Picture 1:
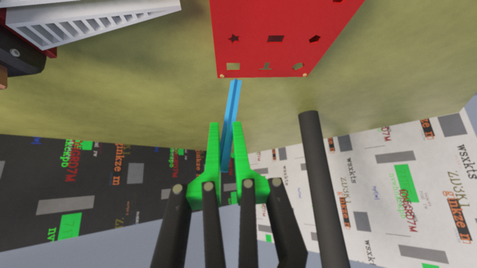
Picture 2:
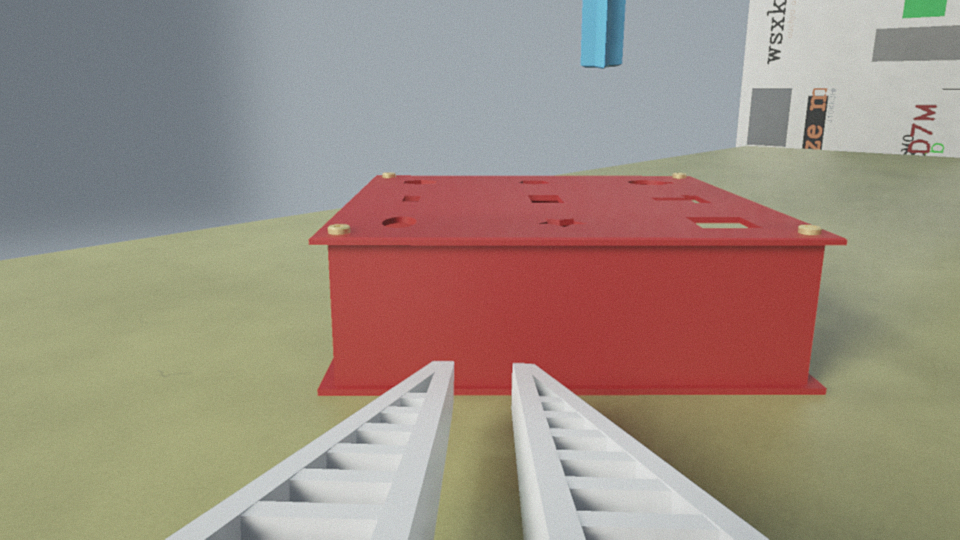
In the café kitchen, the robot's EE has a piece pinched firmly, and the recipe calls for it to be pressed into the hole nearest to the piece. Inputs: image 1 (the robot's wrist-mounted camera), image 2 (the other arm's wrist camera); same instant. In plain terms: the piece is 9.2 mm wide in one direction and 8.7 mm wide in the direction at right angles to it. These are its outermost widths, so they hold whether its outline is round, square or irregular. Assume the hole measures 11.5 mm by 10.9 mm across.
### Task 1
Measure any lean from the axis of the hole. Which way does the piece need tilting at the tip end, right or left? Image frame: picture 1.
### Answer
Left

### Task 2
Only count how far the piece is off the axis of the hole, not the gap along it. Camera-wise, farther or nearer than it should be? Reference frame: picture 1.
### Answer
Farther

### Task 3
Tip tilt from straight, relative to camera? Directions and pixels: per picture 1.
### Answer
3° away from the camera.

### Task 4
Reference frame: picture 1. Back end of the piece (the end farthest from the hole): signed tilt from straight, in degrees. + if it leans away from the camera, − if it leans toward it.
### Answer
-3°
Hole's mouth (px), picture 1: (234, 39)
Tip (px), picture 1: (236, 81)
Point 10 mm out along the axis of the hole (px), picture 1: (235, 49)
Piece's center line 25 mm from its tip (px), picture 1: (232, 108)
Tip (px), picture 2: (600, 66)
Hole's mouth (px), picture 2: (561, 222)
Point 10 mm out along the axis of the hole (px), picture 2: (562, 179)
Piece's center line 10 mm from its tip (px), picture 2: (602, 18)
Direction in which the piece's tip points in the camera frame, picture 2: [0.03, 0.90, 0.44]
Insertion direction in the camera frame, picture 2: [0.00, 0.97, 0.25]
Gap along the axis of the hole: 35 mm
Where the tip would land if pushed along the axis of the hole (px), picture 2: (592, 222)
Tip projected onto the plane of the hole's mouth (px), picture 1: (234, 45)

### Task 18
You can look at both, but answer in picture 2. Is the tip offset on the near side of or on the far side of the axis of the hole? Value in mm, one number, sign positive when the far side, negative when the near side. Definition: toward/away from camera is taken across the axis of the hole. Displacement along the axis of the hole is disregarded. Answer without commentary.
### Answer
1
